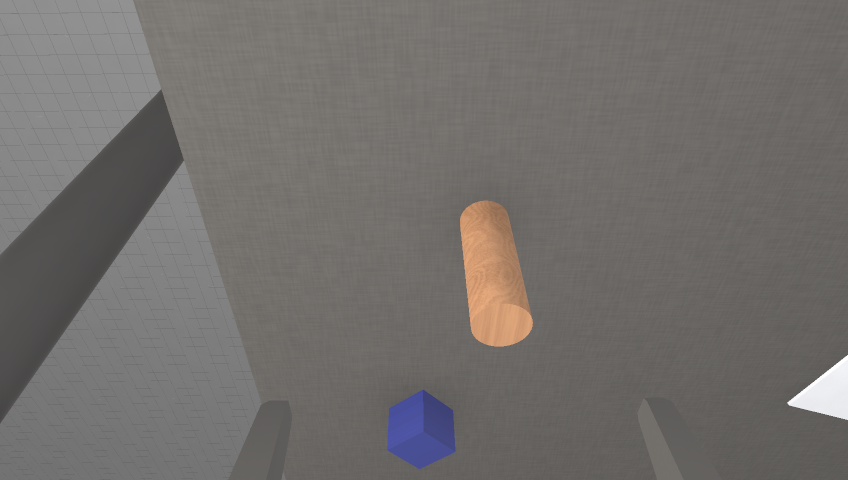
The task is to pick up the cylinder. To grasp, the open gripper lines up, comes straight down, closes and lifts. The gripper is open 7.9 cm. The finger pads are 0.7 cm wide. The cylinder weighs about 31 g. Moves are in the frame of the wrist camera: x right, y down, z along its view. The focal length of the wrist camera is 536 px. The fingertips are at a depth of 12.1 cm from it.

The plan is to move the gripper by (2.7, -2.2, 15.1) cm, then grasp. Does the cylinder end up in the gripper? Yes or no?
Yes

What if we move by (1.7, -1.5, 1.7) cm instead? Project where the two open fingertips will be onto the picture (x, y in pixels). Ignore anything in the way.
(372, 329) and (680, 327)

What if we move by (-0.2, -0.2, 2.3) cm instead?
(302, 372) and (596, 370)

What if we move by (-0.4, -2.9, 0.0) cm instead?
(270, 277) and (620, 275)

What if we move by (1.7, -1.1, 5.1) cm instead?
(381, 323) and (628, 321)

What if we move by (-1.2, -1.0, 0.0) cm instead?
(237, 364) and (588, 362)

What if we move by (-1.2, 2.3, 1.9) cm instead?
(261, 471) and (563, 469)

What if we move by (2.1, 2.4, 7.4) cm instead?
(399, 410) and (616, 408)
